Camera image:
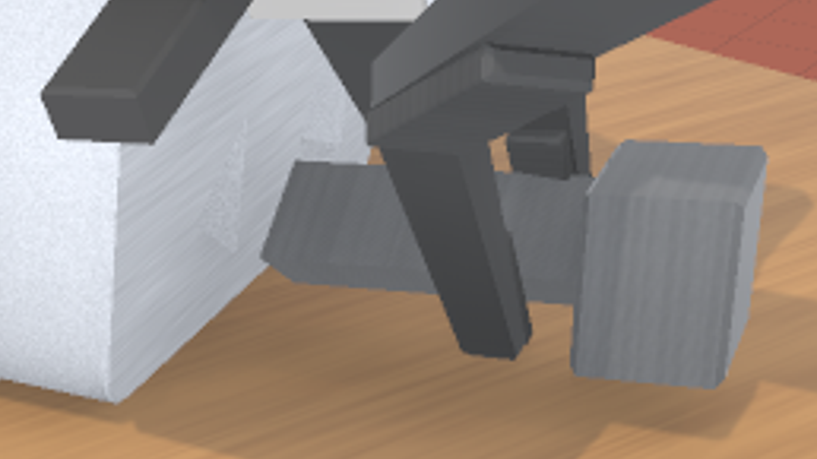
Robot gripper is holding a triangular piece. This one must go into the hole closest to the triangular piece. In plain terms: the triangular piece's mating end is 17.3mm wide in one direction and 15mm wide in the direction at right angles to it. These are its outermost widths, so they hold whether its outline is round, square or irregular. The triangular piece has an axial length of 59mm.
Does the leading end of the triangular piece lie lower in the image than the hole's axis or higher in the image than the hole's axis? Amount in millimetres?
Lower, 3.2 mm
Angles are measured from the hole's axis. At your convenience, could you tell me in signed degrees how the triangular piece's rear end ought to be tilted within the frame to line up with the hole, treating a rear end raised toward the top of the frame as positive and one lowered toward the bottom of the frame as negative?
-6°
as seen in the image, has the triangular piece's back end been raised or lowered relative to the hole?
it's been raised.
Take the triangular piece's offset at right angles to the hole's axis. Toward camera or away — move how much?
2.6 mm toward the camera.
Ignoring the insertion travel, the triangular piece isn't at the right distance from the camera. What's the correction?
Bring it closer to the camera.
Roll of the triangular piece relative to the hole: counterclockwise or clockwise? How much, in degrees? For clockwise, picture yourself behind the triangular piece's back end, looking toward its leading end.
0°
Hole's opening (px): [226, 199]
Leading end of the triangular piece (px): [282, 233]
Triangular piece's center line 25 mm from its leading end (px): [468, 247]
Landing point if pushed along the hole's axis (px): [228, 224]
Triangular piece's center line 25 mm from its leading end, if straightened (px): [464, 266]
